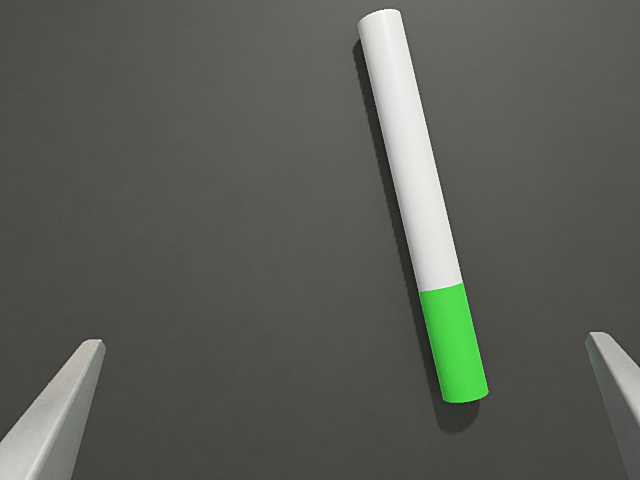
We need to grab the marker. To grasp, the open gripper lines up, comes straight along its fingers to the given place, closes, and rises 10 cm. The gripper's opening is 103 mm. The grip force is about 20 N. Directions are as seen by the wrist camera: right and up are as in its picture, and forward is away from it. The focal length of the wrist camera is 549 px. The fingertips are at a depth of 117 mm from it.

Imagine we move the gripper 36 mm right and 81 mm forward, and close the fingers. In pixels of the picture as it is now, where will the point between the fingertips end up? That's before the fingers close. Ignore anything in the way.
(431, 298)

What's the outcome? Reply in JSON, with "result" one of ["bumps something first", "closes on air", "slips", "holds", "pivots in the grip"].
{"result": "holds"}
